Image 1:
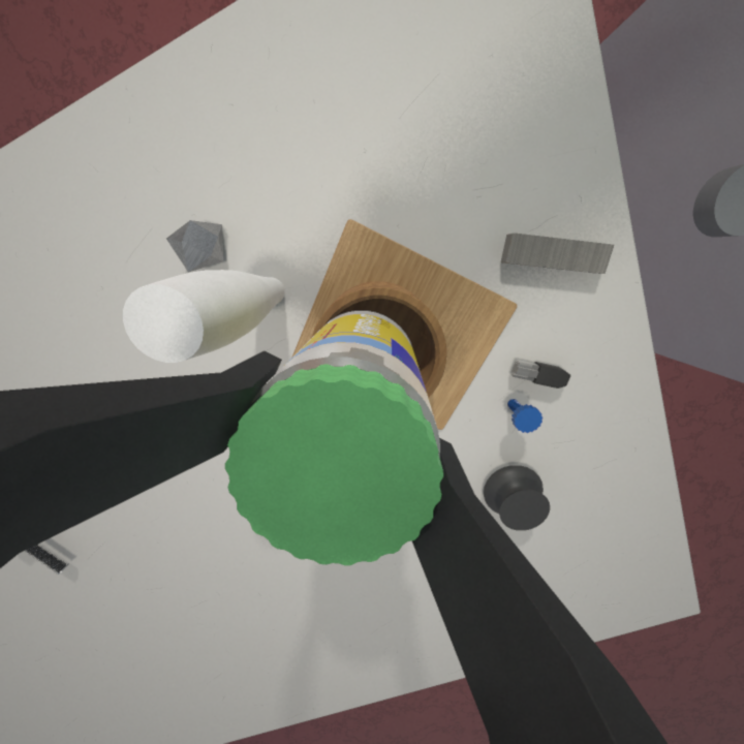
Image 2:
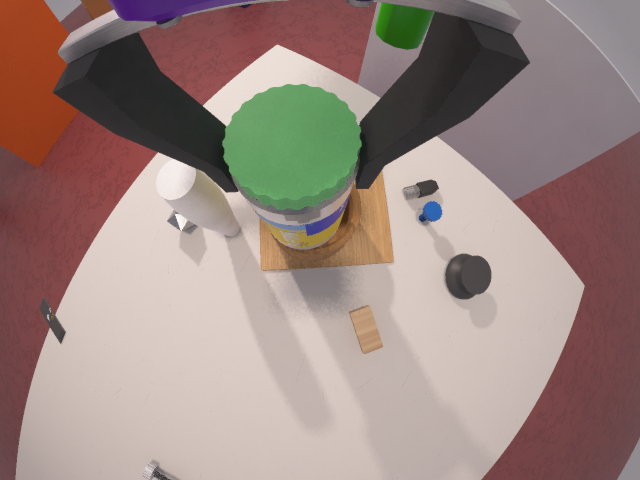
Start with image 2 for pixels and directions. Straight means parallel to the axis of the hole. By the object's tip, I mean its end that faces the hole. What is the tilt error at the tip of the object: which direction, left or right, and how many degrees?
Right, 2°
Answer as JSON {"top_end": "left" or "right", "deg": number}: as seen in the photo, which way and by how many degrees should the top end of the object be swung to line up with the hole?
{"top_end": "right", "deg": 2}
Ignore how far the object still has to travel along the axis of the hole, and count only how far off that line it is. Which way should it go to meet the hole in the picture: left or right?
Right
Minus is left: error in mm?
-6.7 mm
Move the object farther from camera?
Yes
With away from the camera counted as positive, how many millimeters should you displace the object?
6.3 mm
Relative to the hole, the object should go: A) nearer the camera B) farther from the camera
B
